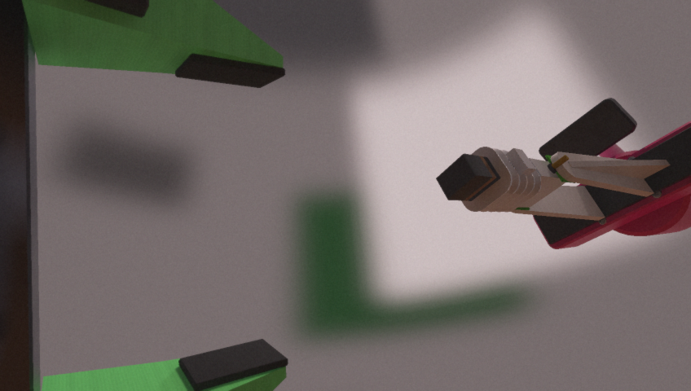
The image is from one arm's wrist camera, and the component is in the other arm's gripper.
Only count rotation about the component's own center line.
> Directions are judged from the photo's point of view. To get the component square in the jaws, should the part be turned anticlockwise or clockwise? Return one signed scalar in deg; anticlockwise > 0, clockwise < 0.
-4
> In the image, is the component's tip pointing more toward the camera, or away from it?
toward
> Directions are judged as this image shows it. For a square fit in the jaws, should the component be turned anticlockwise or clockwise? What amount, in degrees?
4° clockwise
